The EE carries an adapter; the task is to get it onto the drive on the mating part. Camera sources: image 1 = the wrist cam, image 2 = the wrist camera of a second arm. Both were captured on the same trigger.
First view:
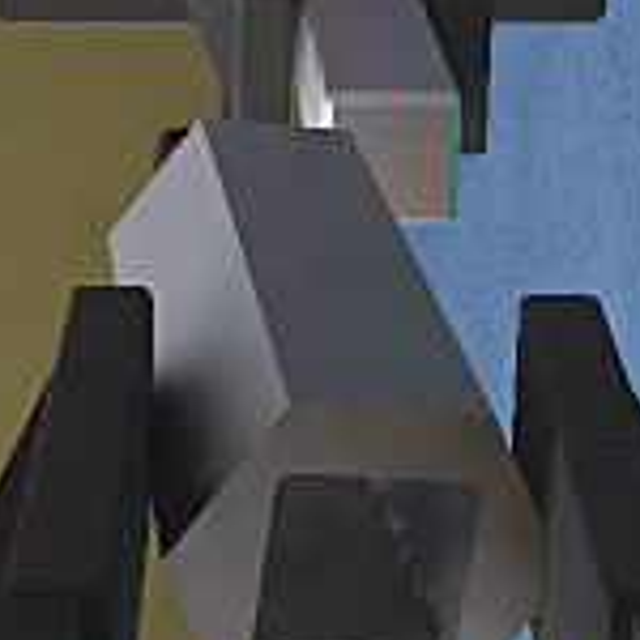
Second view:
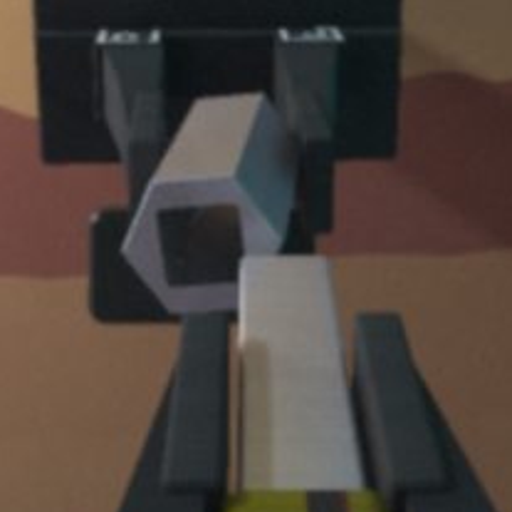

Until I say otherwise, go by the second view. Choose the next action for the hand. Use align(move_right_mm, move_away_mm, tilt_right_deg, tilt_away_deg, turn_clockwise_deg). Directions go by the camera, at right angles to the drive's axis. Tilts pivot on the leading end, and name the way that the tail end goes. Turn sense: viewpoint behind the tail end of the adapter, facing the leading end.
align(12.5, 3.0, -6, 1, -7)
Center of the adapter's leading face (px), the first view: (257, 245)
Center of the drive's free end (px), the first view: (390, 162)
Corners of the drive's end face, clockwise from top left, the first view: (332, 105), (452, 106), (447, 217), (329, 217)
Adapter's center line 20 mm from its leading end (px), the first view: (293, 353)
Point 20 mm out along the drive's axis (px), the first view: (415, 251)
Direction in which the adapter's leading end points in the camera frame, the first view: [-0.12, -0.27, 0.95]
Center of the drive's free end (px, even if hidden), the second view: (284, 294)
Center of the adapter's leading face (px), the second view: (202, 245)
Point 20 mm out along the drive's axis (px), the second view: (280, 245)
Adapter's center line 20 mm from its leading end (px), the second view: (218, 202)
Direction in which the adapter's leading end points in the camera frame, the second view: [-0.10, 0.30, -0.95]
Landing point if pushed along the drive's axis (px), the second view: (199, 274)
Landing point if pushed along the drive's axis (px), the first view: (252, 194)
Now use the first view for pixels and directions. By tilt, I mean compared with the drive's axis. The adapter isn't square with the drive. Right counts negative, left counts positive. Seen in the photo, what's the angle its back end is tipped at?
-5.6°
